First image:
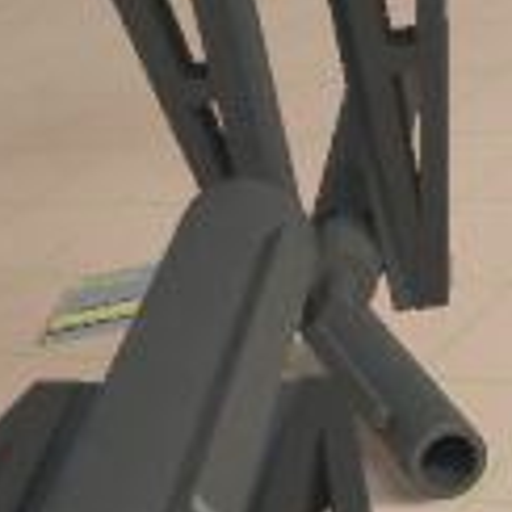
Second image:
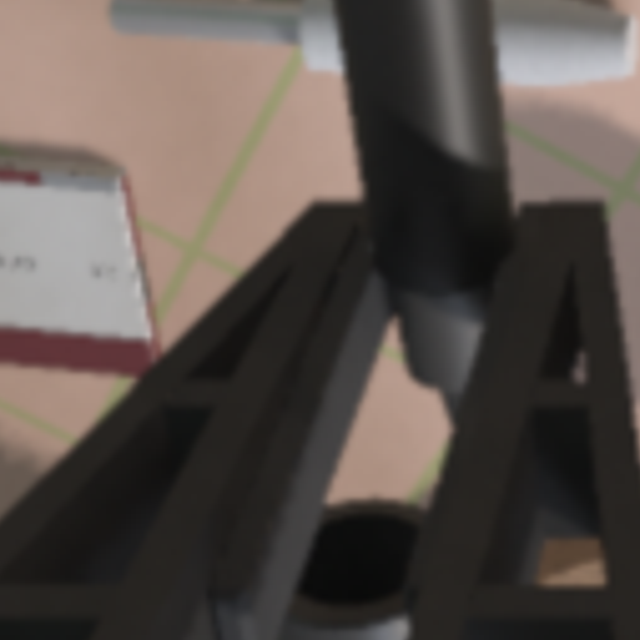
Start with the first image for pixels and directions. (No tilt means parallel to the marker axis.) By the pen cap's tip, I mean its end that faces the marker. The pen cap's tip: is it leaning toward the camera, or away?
away
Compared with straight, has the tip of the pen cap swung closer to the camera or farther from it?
farther
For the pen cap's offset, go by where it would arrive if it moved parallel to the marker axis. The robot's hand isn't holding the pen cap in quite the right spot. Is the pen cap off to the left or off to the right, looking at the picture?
It's off to the left.
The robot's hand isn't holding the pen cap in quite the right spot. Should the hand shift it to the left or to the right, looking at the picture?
It should shift it to the right.
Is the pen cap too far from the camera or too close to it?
Too close to the camera, by 5 mm.
